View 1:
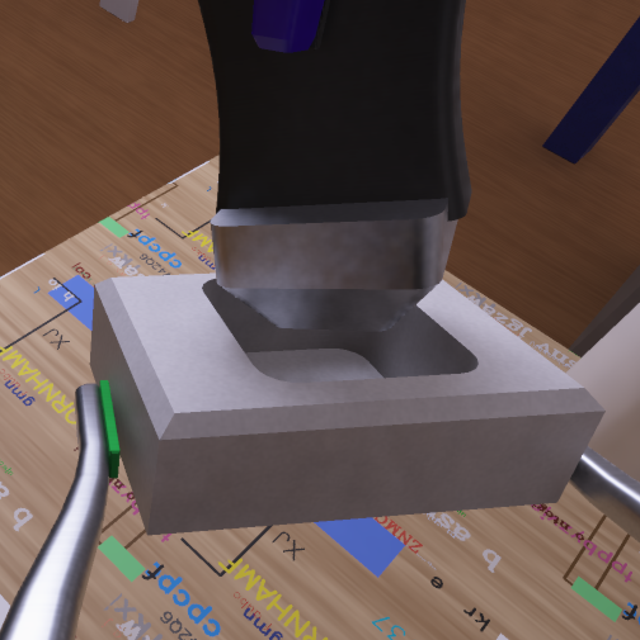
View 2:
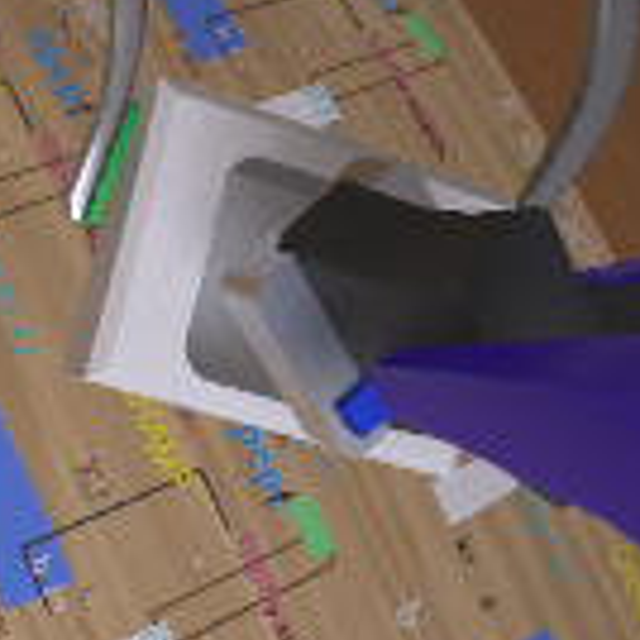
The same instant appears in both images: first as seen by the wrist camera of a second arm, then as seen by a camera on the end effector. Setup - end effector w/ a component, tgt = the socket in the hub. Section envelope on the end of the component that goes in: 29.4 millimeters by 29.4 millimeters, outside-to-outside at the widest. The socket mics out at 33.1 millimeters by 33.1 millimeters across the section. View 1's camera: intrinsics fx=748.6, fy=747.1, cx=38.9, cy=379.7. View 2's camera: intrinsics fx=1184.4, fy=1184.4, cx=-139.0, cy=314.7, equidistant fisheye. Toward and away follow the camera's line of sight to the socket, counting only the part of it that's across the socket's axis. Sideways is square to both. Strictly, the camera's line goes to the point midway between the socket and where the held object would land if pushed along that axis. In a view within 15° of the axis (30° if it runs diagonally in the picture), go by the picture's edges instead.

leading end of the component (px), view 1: (340, 306)
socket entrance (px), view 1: (328, 320)
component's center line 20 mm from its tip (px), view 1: (336, 178)
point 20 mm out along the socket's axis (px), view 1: (360, 195)
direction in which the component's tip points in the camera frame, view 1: [0.21, 0.87, 0.45]
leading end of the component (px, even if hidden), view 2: (306, 289)
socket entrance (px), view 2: (309, 290)
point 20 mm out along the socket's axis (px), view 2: (369, 287)
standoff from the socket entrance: 2.3 mm
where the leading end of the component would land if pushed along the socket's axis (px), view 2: (300, 289)
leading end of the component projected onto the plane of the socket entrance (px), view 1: (336, 319)
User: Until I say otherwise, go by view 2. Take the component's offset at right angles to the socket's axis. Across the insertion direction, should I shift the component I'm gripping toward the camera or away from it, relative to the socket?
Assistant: I should shift it away from the camera.
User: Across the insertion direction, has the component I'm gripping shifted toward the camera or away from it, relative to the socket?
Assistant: It has shifted toward the camera.
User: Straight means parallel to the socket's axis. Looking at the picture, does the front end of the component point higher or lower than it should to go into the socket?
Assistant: higher
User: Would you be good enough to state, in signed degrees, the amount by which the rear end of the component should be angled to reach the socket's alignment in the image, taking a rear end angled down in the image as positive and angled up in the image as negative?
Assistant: -11°
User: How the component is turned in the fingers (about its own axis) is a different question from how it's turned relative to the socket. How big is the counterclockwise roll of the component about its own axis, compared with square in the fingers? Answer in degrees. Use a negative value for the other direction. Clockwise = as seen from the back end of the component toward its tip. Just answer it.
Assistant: 17
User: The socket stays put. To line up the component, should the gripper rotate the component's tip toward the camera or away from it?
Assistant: Rotate the tip 9° away from the camera.
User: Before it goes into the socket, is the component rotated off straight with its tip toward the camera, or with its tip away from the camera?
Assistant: It's rotated with its tip toward the camera.
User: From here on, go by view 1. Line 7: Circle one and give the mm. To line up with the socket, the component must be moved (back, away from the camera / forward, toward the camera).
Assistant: Forward, toward the camera, 1.0 mm
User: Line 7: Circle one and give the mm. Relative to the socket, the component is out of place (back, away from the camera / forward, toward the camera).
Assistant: Back, away from the camera, 1.0 mm
